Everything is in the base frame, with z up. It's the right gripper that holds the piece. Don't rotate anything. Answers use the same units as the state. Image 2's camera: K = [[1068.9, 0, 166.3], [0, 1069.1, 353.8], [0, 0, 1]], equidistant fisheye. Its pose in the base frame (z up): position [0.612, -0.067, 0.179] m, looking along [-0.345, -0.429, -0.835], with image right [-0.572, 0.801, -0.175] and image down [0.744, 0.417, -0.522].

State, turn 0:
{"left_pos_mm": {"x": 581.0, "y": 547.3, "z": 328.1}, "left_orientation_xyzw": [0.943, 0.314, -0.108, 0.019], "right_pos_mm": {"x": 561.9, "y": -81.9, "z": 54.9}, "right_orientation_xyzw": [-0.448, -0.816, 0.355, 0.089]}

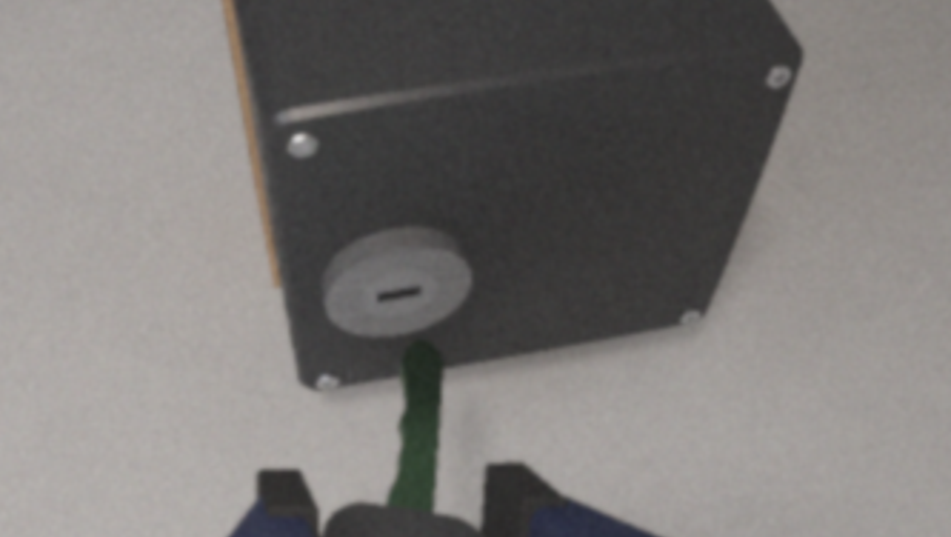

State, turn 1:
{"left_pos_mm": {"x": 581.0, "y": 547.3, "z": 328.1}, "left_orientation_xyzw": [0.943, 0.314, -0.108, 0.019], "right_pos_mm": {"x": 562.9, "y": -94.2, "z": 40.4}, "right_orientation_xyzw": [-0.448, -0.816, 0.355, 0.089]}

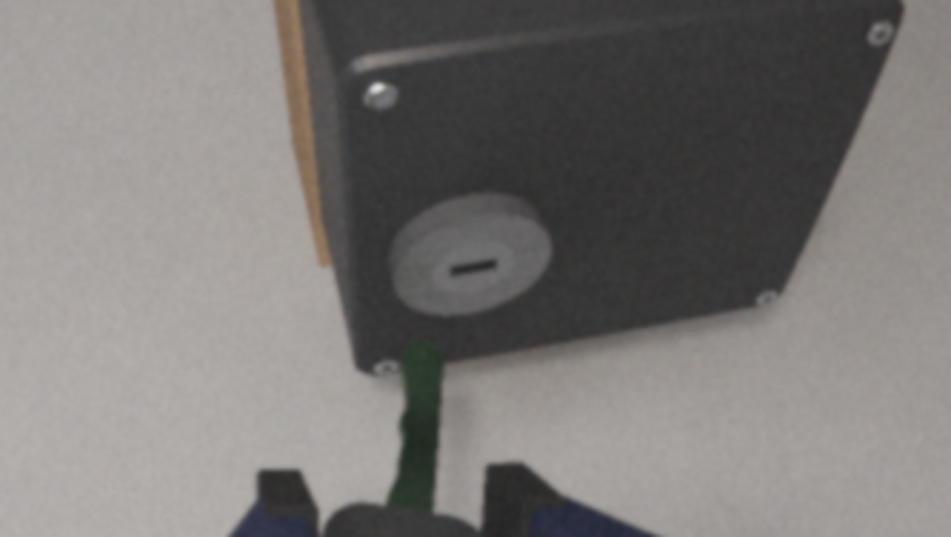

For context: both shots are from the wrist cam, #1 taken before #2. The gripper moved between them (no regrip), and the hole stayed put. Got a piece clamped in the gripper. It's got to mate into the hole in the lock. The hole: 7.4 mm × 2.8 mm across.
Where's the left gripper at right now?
{"x": 581.0, "y": 547.3, "z": 328.1}
